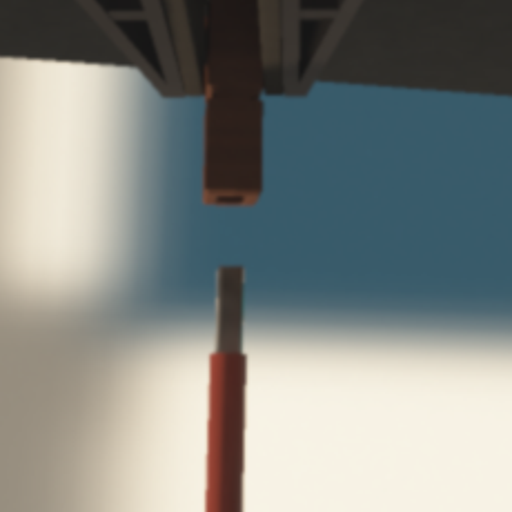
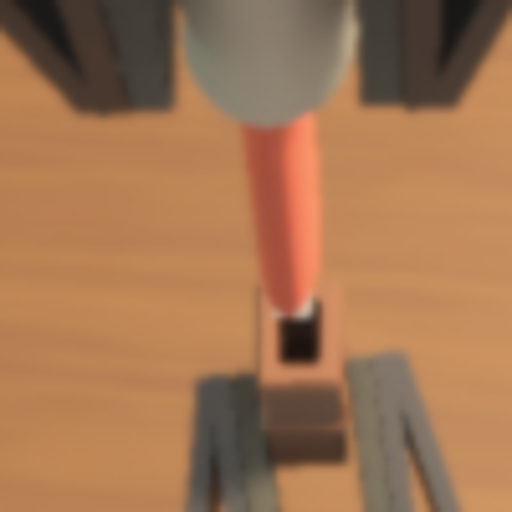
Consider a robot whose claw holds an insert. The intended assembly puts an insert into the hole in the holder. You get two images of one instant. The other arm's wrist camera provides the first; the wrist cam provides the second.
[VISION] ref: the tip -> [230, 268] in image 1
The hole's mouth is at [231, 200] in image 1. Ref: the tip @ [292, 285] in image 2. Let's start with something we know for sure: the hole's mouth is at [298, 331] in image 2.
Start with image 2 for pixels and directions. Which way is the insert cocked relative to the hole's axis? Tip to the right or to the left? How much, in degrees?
left, 1°
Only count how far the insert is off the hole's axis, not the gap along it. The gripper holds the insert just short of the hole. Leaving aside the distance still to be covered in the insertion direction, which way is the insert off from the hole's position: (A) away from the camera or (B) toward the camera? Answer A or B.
A
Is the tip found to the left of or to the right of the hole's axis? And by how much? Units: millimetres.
0 mm
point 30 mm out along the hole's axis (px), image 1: [226, 489]
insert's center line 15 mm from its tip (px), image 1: [226, 411]
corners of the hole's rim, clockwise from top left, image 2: [276, 299], [319, 298], [320, 364], [276, 365]
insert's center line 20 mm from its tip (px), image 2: [282, 177]
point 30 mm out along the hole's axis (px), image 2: [278, 175]
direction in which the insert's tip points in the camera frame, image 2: [-0.04, 0.32, 0.95]
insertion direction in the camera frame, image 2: [-0.02, 0.32, 0.95]
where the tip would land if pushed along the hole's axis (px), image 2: [296, 319]
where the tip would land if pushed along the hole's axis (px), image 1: [232, 201]
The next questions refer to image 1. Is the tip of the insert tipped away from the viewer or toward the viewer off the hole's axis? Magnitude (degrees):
0°
